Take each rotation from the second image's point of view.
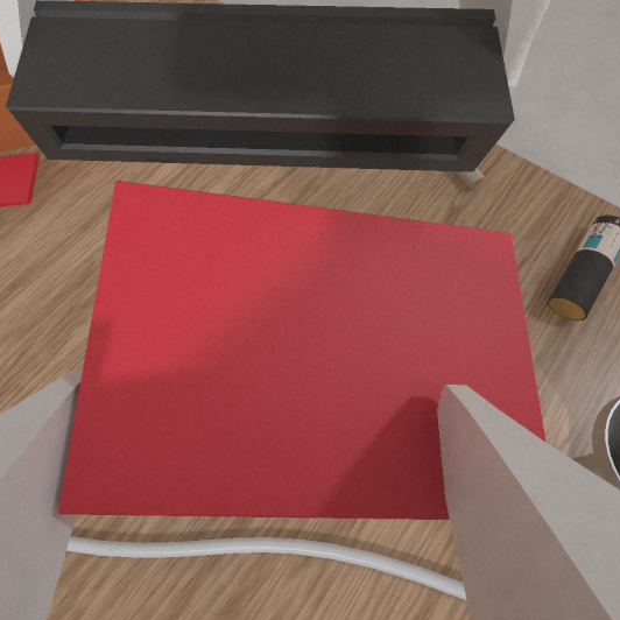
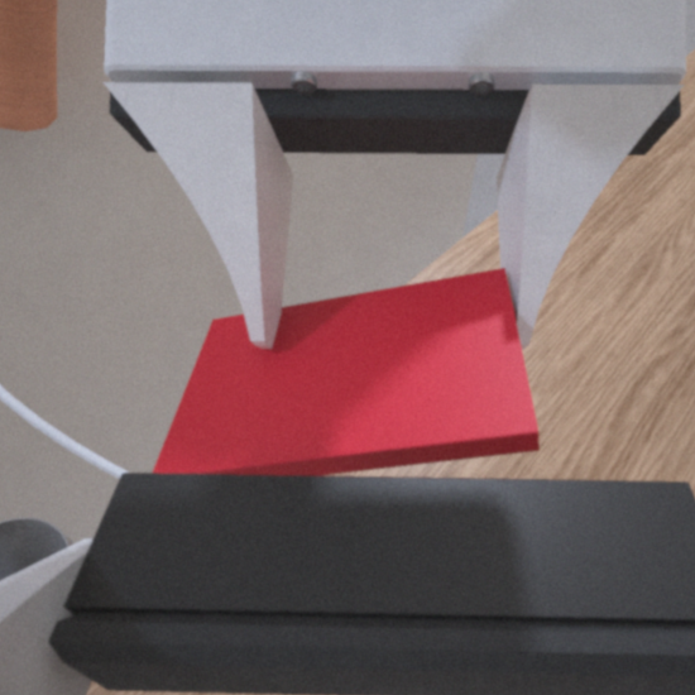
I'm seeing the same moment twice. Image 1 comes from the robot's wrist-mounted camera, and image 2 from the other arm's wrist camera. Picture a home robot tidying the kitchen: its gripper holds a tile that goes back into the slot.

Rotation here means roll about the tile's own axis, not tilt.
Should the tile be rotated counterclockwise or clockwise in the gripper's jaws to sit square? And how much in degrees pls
Clockwise, 13°
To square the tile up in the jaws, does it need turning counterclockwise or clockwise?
Clockwise
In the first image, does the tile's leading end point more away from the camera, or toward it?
Away
